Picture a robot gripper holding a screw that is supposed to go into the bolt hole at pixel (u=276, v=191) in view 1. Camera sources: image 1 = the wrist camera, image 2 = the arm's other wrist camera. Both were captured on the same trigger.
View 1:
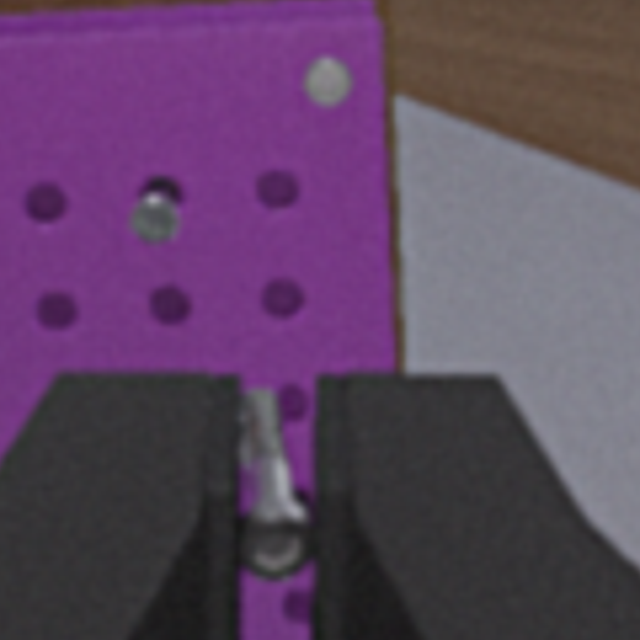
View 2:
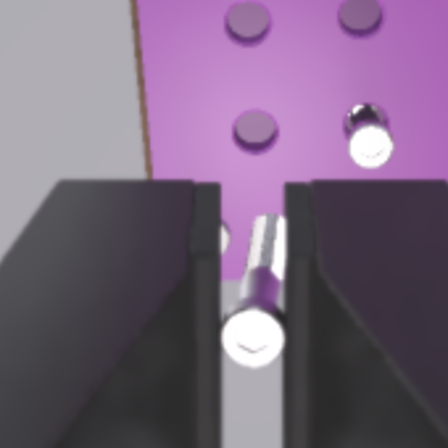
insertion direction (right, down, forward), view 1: [-0.02, -0.20, 0.98]
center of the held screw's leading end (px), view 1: (258,405)
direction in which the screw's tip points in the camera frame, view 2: [0.07, -0.38, 0.92]
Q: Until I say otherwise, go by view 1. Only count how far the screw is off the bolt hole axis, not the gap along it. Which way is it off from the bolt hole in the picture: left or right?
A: Left
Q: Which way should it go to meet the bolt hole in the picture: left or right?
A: Right
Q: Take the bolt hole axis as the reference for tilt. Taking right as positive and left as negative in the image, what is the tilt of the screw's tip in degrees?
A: -4°
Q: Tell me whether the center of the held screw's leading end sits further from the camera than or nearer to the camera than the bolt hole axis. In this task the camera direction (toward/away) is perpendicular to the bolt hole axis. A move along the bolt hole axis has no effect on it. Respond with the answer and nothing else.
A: further
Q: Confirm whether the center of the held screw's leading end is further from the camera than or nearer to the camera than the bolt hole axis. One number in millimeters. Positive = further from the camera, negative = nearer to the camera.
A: 4.2
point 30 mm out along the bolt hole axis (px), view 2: (255,230)
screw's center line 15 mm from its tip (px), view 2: (258,304)
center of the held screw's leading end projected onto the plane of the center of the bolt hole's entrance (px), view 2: (266,94)
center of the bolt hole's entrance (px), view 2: (255,132)
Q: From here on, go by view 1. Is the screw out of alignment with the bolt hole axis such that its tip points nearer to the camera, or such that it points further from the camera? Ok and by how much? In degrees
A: 1° further
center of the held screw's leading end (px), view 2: (270,229)
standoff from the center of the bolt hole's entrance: 40.8 mm
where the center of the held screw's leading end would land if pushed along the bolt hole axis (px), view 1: (265,230)
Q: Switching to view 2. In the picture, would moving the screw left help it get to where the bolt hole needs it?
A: Yes
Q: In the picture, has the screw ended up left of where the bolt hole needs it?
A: No
